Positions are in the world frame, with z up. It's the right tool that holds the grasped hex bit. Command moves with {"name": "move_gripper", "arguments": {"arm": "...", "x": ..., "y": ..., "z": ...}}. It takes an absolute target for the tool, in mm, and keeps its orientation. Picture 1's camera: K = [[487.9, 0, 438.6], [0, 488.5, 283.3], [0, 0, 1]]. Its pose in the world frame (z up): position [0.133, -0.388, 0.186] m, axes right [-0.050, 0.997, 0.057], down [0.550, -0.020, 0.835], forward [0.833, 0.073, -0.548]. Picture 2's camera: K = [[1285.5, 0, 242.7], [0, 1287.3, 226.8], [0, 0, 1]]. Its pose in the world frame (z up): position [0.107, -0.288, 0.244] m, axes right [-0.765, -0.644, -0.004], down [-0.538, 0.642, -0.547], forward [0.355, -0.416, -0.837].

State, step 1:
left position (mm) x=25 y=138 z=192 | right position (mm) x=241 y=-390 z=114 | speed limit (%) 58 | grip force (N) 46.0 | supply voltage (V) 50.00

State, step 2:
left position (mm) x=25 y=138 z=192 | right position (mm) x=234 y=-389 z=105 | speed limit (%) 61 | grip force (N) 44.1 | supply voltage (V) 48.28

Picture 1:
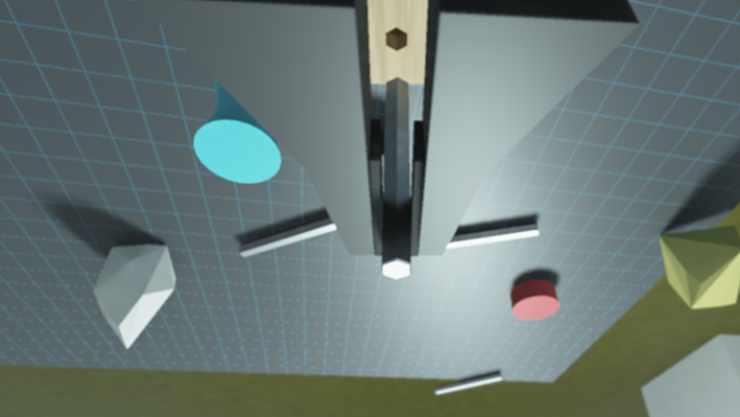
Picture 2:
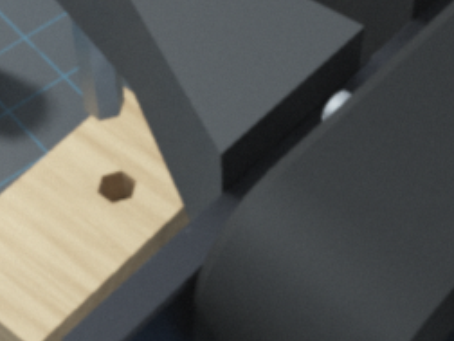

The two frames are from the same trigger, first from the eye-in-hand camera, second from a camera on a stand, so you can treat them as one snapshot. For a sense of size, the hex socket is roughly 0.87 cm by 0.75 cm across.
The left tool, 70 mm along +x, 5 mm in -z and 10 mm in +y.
{"name": "move_gripper", "arguments": {"arm": "left", "x": 95, "y": 148, "z": 187}}
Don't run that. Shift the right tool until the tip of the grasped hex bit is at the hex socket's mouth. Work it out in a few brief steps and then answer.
Now at x=234 y=-389 z=105
Move by x=0 y=0 z=-27
x: 234 + 0 = 234
y: -389 + 0 = -389
z: 105 - 27 = 78
=> {"name": "move_gripper", "arguments": {"arm": "right", "x": 234, "y": -389, "z": 78}}
